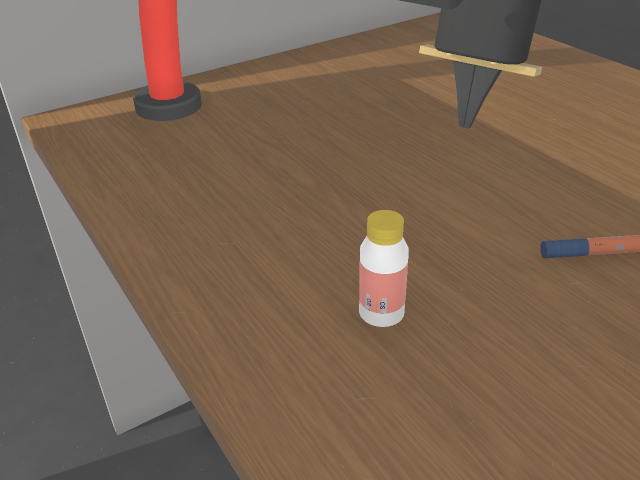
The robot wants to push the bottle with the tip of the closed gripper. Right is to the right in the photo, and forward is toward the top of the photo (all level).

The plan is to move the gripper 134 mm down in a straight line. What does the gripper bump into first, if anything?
Nothing
